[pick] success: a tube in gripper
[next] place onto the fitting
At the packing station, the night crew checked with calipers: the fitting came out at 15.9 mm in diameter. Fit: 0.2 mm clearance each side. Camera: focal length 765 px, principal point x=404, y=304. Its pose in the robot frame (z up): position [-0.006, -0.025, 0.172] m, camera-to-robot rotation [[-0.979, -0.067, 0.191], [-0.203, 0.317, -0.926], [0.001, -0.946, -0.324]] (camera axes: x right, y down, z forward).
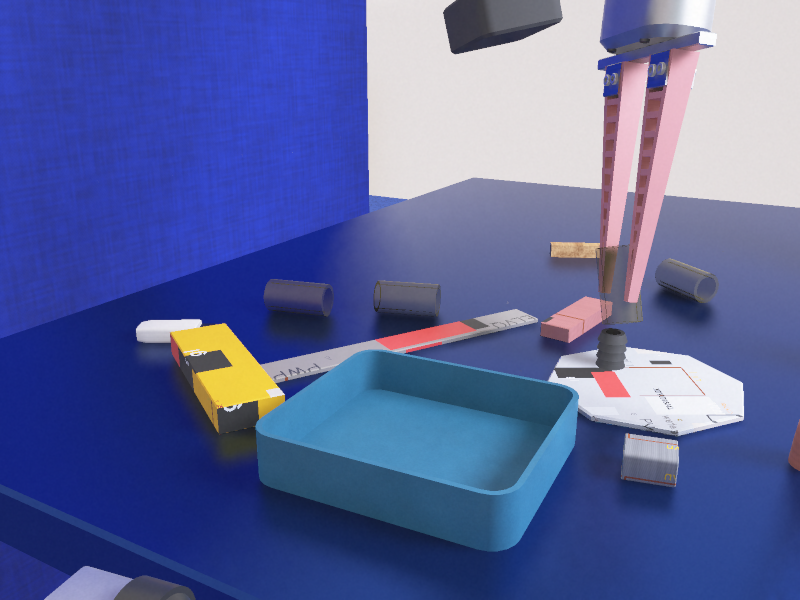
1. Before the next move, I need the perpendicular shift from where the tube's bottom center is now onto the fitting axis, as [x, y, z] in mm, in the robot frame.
[4.5, 2.1, 0.0]
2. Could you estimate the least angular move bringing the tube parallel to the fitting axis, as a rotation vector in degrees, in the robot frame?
[-17, -9, 0]
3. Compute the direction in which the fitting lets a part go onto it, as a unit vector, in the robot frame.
[0.00, 0.00, -1.00]
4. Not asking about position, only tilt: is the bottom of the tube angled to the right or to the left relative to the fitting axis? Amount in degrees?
Right, 10°
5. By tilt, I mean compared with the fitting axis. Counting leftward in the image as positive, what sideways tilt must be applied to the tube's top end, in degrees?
-10°
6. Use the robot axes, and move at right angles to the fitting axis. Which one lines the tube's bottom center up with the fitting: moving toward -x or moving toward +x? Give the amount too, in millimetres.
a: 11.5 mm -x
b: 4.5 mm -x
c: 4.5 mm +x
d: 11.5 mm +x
c
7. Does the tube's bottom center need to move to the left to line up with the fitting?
Yes
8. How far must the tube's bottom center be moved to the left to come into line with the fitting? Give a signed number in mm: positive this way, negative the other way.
4.3
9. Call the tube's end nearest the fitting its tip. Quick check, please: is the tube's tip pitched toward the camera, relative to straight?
Yes
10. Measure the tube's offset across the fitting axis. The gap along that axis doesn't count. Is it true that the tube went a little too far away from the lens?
Yes
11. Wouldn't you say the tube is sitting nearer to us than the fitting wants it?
No
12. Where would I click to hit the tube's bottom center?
x=622, y=322
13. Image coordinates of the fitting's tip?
x=613, y=332
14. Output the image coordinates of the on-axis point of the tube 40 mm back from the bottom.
x=615, y=249
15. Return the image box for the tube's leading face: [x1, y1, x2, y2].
[602, 320, 643, 324]
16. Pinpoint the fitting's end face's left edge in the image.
x=601, y=331
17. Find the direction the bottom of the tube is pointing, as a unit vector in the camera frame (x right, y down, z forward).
[0.09, 1.00, 0.00]
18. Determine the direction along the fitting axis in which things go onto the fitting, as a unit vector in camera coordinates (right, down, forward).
[0.00, 0.95, 0.32]
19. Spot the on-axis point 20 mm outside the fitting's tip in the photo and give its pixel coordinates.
x=616, y=297
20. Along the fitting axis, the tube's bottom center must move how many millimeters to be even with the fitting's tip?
5.1 mm
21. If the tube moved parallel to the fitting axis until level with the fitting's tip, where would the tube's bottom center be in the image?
x=621, y=331
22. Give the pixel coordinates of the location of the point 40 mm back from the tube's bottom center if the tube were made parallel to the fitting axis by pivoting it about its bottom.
x=629, y=251
